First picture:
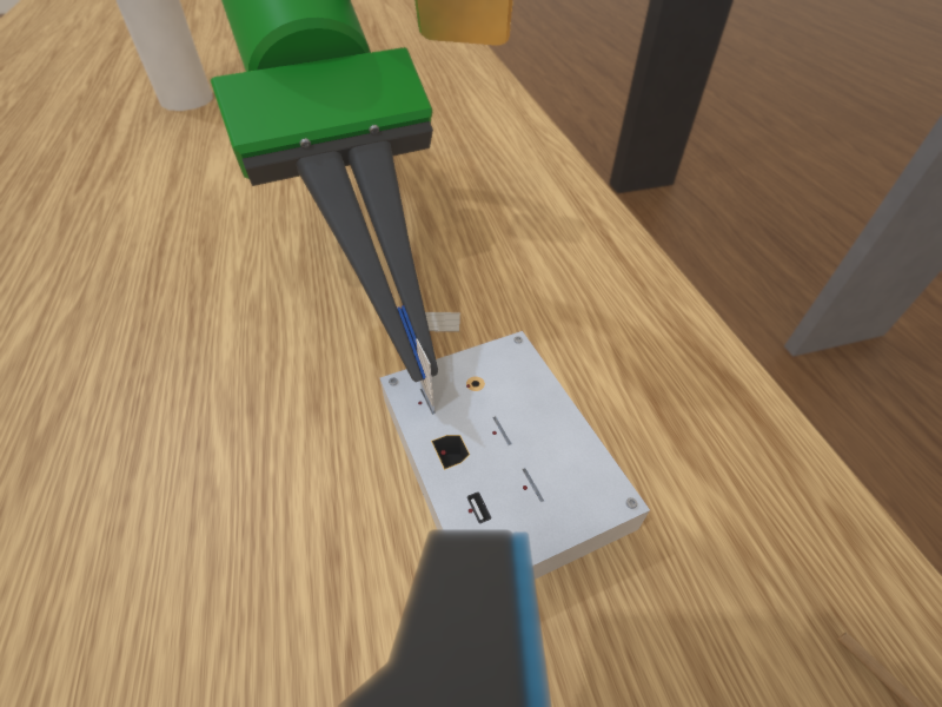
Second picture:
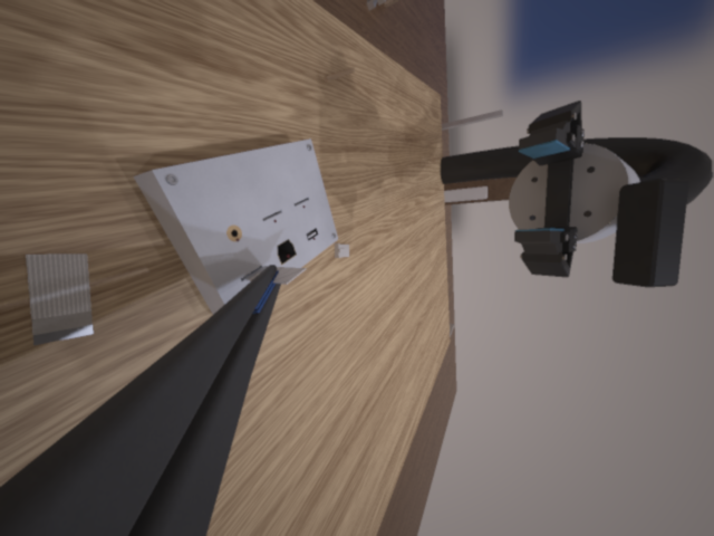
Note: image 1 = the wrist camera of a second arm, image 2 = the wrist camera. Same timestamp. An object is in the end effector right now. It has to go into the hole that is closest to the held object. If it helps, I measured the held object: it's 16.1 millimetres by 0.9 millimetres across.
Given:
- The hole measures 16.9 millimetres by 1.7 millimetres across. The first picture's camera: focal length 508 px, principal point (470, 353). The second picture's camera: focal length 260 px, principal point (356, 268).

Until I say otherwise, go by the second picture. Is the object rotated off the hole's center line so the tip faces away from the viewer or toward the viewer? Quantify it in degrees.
0°
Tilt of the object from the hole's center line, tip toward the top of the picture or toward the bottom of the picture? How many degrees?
0°
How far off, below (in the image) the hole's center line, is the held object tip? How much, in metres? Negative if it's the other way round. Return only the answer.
-0.0001
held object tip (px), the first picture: (427, 398)
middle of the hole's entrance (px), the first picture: (427, 400)
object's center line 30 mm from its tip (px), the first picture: (423, 357)
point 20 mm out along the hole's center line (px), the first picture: (425, 374)
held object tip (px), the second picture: (255, 272)
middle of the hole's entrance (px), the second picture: (252, 273)
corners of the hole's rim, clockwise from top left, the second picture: (240, 279), (262, 265), (263, 267), (242, 281)
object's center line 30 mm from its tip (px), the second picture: (290, 275)
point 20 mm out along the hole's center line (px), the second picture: (275, 274)
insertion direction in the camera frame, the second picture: [-0.85, -0.04, 0.52]
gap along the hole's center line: 0.0019 m
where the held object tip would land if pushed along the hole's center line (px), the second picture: (252, 272)
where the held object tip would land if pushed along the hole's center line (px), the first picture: (427, 401)
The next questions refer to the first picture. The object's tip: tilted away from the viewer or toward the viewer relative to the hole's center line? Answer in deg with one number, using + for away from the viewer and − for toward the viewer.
0
